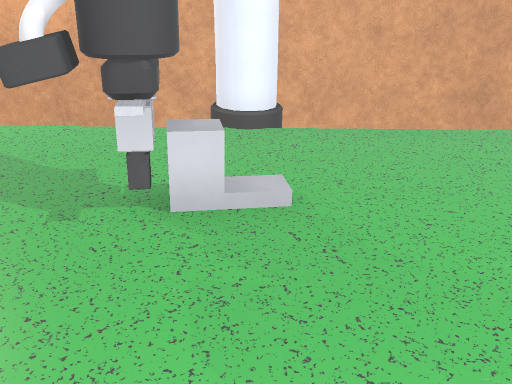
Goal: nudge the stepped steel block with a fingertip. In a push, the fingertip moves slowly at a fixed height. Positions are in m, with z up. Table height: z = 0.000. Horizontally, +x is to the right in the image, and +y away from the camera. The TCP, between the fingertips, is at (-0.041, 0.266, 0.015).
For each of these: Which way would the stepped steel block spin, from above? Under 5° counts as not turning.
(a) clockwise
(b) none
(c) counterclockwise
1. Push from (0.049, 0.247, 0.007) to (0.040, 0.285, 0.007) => c
